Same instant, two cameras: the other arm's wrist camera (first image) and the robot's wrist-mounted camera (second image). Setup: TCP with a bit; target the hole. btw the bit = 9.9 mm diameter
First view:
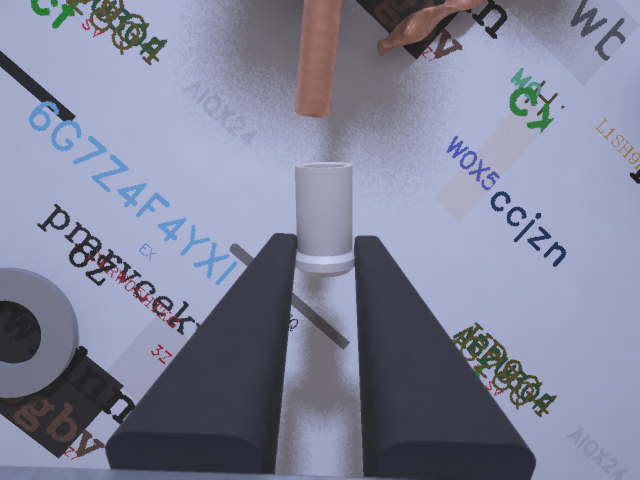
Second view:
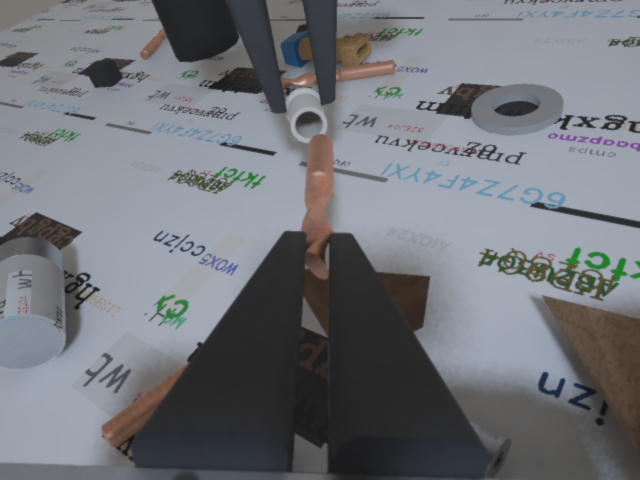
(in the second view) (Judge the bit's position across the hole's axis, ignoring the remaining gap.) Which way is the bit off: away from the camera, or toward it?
away

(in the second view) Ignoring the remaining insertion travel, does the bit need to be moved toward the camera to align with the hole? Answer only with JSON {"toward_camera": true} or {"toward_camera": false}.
{"toward_camera": true}

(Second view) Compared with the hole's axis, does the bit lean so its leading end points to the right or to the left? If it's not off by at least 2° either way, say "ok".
right

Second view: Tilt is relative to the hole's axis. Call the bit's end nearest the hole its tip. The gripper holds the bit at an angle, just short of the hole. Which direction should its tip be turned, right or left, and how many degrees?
Left, 6.6 degrees
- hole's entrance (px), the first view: (323, 165)
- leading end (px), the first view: (312, 116)
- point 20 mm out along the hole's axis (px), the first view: (322, 87)
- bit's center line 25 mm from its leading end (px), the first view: (321, 17)
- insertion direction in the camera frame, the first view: [0.01, 0.97, 0.26]
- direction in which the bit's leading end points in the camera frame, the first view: [-0.10, 0.96, 0.27]
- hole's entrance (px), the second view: (309, 125)
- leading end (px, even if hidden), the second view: (321, 144)
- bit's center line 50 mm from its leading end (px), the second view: (319, 199)
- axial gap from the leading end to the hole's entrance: 12.6 mm
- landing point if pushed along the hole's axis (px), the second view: (317, 134)
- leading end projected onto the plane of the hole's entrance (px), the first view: (312, 163)
